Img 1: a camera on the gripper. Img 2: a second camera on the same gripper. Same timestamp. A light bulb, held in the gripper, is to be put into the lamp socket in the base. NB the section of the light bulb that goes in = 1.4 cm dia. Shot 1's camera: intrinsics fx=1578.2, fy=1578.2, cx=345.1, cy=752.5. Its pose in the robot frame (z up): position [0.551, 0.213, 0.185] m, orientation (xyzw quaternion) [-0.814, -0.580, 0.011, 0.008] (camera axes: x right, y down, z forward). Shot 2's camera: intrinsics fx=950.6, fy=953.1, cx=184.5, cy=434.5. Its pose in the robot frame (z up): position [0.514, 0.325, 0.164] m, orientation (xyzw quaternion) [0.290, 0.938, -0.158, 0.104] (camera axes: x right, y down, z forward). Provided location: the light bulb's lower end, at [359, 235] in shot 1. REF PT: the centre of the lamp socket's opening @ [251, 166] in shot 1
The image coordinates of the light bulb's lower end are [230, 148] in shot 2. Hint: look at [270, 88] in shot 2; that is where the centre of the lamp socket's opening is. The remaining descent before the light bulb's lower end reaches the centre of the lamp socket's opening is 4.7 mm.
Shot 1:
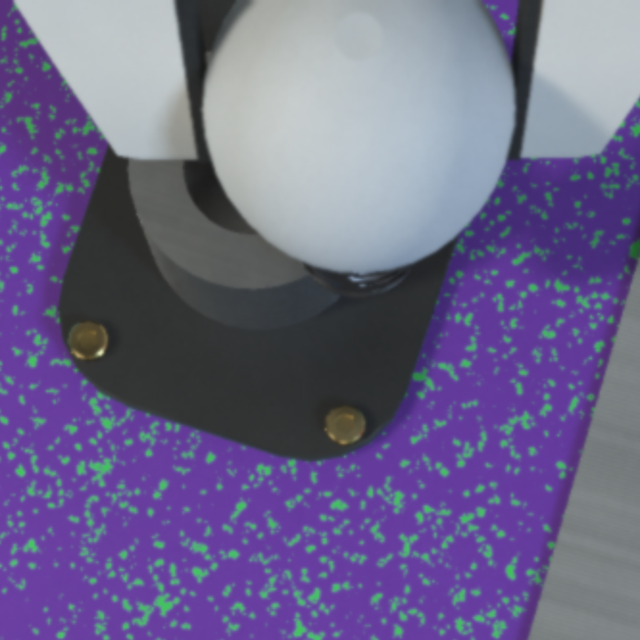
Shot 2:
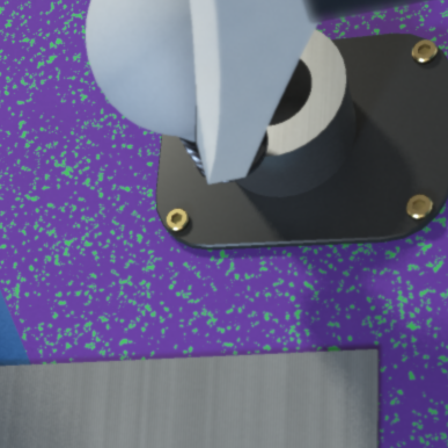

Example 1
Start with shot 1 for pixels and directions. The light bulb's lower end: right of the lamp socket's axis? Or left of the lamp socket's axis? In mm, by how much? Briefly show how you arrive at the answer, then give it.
Leading end at [359, 235], lamp socket at [251, 166]
Gap along the axis ≈ 4.7 mm
Pushed straight in, it lands at [359, 251]
Its miss has a component of 99.2 px right
Scale that way ≈ 9.31 px/mm
Offset = 99.2 / 9.31 = 10.7 mm
So: Right, 10.7 mm

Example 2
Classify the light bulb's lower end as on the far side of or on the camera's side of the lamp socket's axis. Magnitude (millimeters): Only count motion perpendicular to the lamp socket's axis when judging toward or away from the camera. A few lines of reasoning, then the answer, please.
Shot 1: leading end at [359, 235], lamp socket at [251, 166]
Shot 2: leading end at [230, 148], lamp socket at [270, 88]
Let g be the gap along the axis, d the offset away from shot 1's camera, and s the offset to the right in shot 1
s ≈ 10.7 mm
In shot 1 it looks -8.5 mm out along the axis: 0.38 g + 0.92 d - 0.07 s = -8.5
In shot 2 it looks -6.4 mm out along the axis: 0.58 g + 0.04 d - 0.81 s = -6.4
Solving: g = 4.6 mm, d = -10.3 mm
So: Camera's side, 10.3 mm
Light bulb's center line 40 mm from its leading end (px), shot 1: [358, 56]
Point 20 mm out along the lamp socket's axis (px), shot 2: [245, 15]
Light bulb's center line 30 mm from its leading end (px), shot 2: [179, 38]
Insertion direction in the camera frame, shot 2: [0.29, 0.24, 0.93]
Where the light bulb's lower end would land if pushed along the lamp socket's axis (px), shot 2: [237, 161]

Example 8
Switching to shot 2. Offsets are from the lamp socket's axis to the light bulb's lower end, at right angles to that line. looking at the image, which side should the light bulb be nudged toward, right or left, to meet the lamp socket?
right

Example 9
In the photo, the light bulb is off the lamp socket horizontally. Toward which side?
The left side
